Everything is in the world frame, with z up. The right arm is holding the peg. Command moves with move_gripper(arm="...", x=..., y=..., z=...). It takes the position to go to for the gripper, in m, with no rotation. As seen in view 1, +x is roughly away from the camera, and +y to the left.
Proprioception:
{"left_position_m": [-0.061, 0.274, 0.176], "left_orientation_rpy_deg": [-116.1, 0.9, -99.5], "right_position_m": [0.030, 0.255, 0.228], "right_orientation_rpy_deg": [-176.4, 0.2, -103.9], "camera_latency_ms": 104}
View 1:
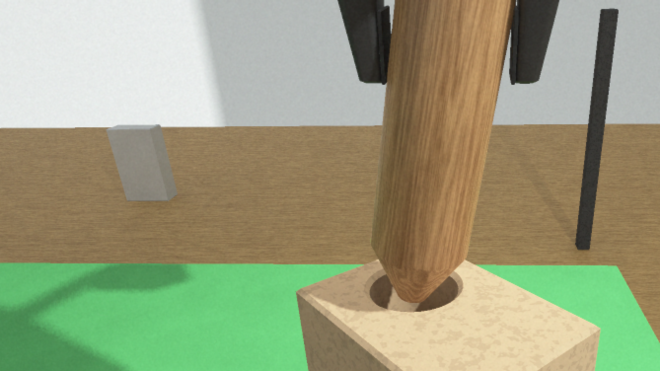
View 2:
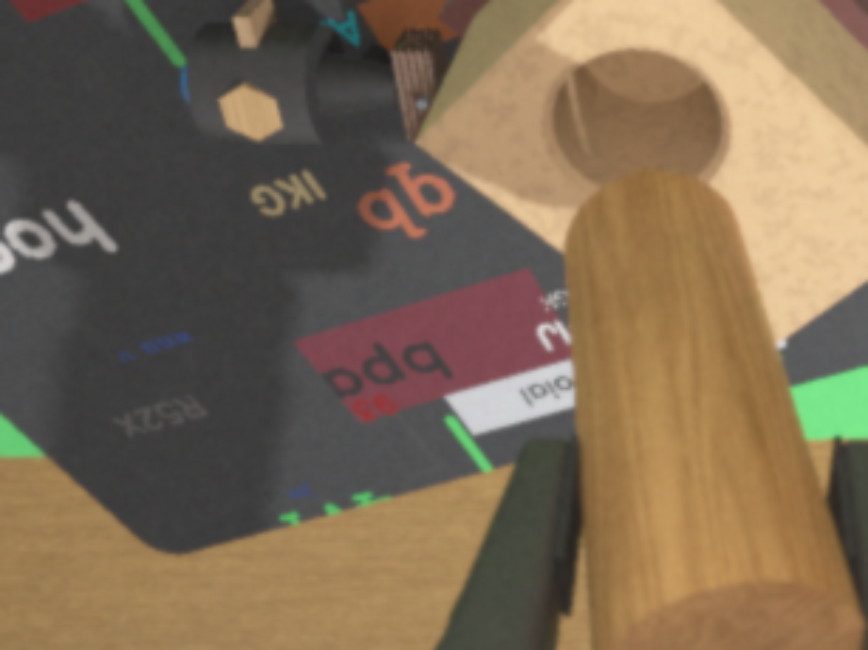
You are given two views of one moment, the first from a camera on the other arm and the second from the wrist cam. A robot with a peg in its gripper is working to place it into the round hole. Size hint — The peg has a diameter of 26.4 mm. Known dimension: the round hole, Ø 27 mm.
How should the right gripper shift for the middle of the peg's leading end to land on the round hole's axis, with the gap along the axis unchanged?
move_gripper(arm="right", x=0.040, y=0.253, z=0.228)
